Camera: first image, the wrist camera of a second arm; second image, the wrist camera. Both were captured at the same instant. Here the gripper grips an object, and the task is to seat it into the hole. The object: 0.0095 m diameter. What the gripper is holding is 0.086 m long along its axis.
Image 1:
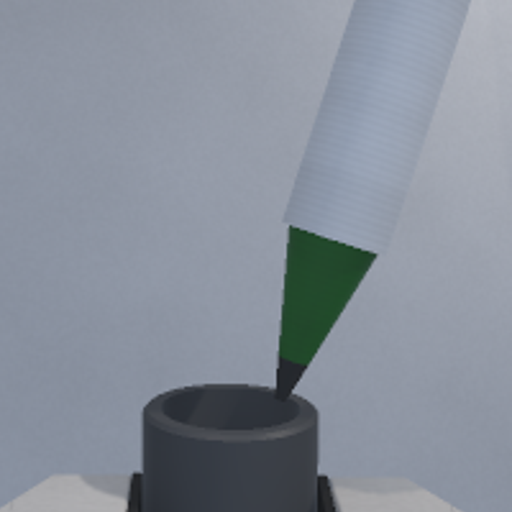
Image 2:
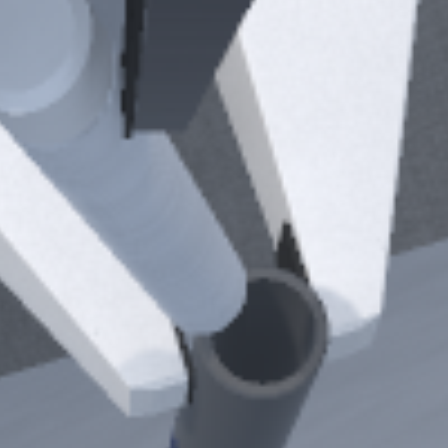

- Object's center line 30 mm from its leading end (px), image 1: (388, 72)
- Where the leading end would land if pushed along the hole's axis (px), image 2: (224, 323)
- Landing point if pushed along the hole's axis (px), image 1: (279, 415)
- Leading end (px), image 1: (280, 399)
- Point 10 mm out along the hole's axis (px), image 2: (275, 295)
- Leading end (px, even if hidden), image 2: (225, 319)

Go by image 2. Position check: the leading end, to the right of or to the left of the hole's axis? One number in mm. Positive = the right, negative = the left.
-5

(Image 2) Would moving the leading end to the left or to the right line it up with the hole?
Right

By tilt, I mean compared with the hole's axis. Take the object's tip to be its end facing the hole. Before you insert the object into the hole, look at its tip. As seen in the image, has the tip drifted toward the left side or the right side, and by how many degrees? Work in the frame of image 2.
The right side, 12 degrees

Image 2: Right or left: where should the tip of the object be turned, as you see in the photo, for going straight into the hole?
left

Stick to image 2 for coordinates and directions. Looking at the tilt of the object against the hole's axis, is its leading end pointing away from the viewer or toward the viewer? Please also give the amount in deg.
Away, 14°
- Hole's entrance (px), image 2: (263, 331)
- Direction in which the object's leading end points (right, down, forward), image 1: [-0.31, 0.95, 0.03]
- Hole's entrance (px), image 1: (230, 407)
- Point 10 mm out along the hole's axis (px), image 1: (232, 297)
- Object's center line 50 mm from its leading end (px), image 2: (134, 192)
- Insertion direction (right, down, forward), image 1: [-0.01, 0.99, 0.12]
